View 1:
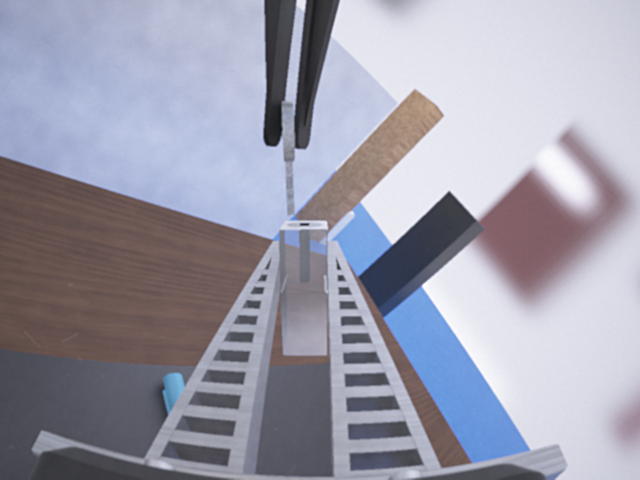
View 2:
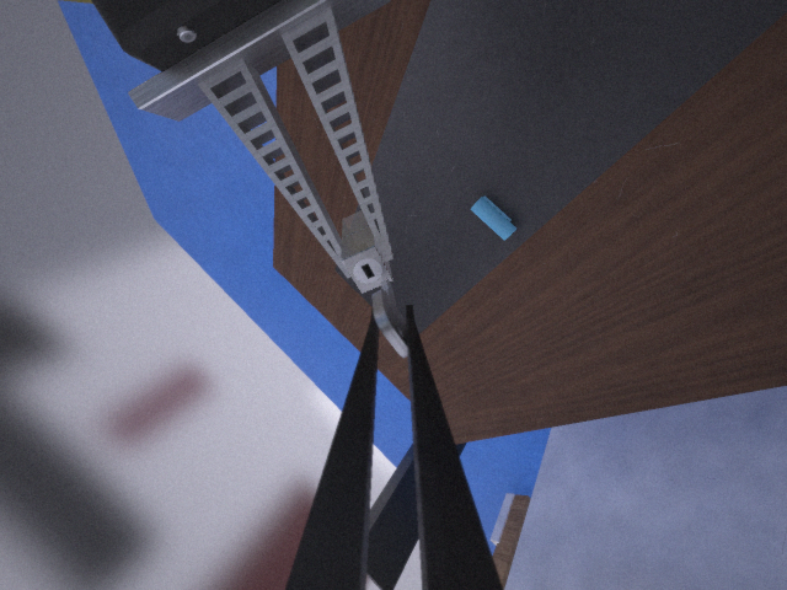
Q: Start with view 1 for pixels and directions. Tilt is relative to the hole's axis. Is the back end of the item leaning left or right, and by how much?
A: Left, 1.6°
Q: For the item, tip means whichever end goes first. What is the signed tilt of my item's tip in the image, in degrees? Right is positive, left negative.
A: 1.6°
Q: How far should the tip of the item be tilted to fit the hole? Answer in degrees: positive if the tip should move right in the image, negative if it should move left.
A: -1.6°
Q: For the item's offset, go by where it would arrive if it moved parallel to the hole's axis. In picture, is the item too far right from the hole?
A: No
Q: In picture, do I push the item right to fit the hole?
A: Yes
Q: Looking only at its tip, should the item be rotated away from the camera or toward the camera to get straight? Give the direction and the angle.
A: Toward the camera, 6.2°
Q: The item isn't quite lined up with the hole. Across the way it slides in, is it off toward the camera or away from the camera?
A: away
